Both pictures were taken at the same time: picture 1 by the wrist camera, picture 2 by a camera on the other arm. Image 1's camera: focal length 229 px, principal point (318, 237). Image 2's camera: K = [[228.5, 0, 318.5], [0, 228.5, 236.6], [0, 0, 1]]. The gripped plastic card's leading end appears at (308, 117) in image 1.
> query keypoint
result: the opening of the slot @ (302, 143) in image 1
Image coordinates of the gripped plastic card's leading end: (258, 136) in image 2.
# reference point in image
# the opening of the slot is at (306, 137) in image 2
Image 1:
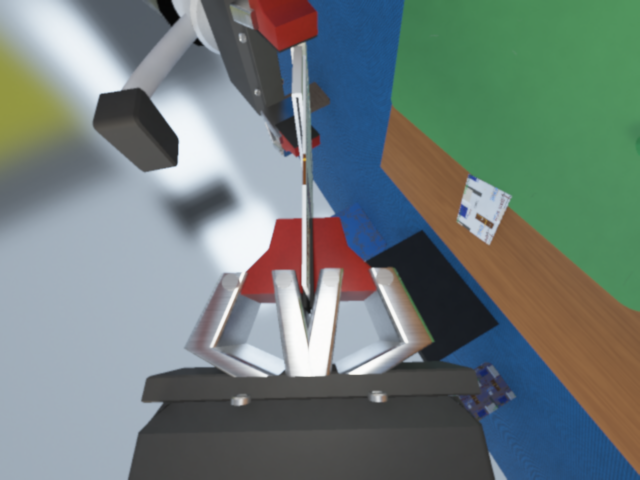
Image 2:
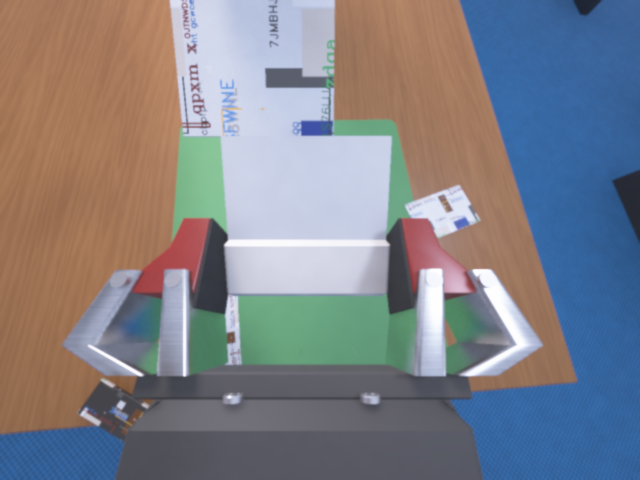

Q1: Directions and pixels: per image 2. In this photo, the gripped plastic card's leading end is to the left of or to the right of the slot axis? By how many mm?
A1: 16.6 mm left
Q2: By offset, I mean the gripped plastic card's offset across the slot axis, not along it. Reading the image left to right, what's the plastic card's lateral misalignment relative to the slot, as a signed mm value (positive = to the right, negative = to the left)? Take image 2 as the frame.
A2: -16.6 mm
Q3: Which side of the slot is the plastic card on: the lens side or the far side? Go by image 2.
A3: the far side
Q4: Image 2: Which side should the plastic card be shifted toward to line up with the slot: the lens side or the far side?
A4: the lens side
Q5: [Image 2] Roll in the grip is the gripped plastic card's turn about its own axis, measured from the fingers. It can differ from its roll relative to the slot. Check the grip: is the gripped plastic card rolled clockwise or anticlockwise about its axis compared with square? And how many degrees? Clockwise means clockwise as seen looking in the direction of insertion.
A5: 0 degrees
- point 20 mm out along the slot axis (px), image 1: (302, 172)
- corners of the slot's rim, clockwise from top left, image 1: (295, 98), (298, 98), (307, 173), (304, 173)
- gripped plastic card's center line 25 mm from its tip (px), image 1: (309, 158)
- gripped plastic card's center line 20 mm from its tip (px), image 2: (256, 75)
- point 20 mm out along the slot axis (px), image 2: (305, 73)
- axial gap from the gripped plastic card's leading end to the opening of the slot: 1.4 mm
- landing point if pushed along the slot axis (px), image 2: (258, 140)
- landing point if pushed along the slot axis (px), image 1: (308, 115)
